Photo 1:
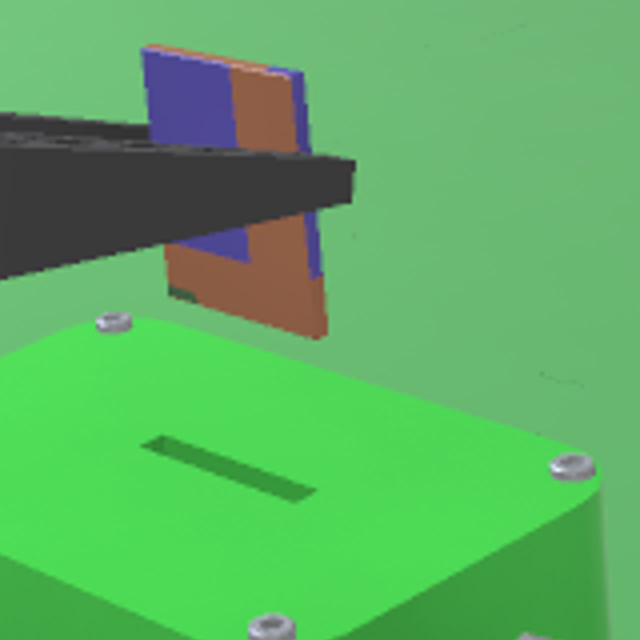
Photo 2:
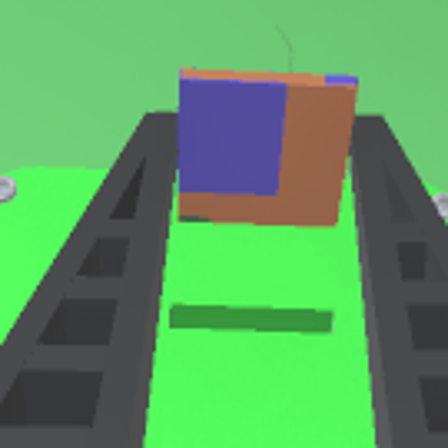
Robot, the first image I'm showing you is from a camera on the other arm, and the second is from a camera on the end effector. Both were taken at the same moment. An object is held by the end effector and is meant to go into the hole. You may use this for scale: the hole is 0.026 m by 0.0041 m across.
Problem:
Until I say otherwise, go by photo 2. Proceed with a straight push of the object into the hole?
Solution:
No. Shift the object 6 mm closer to the camera. Then guide it straight in.
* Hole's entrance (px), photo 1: x=226, y=467
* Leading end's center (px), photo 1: x=246, y=315
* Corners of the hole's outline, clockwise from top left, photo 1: x=138, y=446, x=162, y=434, x=319, y=490, x=294, y=503
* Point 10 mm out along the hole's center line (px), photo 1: x=217, y=391
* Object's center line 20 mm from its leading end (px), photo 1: x=230, y=157
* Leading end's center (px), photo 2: x=257, y=219
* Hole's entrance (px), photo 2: x=252, y=318
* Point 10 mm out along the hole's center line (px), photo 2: x=255, y=282
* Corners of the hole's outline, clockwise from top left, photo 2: x=170, y=303, x=334, y=310, x=335, y=334, x=168, y=327
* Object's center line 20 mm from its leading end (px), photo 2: x=264, y=134
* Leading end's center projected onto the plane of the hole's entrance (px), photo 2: x=252, y=285
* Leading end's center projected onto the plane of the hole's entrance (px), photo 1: x=261, y=449
